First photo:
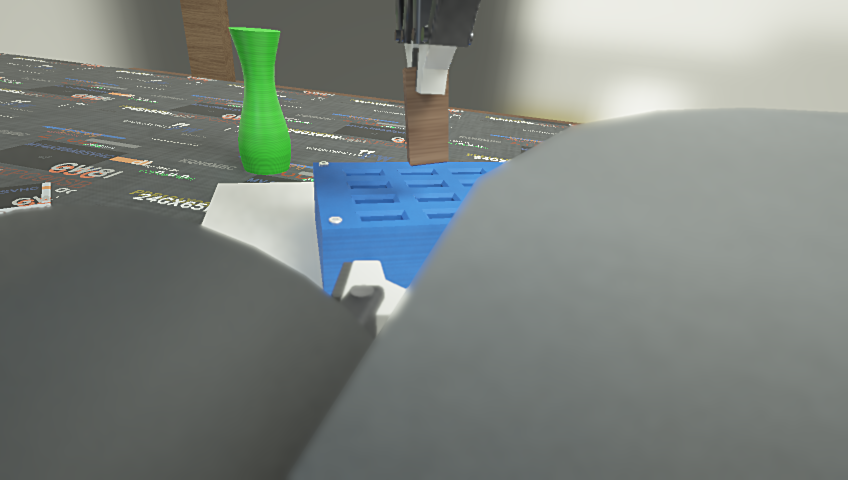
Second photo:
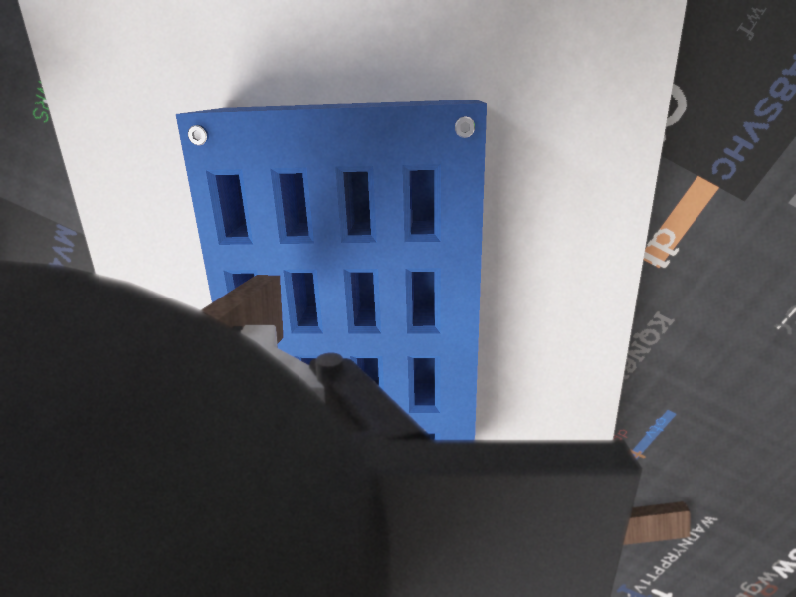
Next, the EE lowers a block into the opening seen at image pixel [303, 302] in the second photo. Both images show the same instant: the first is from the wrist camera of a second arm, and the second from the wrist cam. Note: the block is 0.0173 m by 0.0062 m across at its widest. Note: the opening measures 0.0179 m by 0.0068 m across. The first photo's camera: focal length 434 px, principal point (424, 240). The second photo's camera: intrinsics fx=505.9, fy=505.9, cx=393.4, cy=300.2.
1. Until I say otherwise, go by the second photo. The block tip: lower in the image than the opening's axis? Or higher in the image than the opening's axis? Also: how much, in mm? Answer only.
6.9 mm higher
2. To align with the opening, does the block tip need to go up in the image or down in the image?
Down
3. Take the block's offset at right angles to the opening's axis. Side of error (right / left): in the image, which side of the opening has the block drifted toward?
Left
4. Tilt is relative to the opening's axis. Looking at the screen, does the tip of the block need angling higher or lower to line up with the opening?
Higher
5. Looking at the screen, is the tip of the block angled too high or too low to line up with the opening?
Too low
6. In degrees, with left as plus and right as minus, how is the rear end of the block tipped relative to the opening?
+2°
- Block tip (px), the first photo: (427, 162)
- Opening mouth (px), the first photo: (436, 197)
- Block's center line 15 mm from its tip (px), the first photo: (427, 129)
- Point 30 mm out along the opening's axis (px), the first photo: (443, 134)
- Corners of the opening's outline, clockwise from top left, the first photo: (416, 194), (452, 194), (456, 199), (420, 200)
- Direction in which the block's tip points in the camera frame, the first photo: [0.03, 0.85, 0.52]
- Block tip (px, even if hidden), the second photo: (271, 305)
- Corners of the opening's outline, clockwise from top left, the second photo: (289, 274), (311, 274), (317, 328), (296, 328)
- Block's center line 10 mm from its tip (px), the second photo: (257, 317)
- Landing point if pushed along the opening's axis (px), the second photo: (288, 281)
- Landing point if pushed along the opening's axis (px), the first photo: (424, 200)
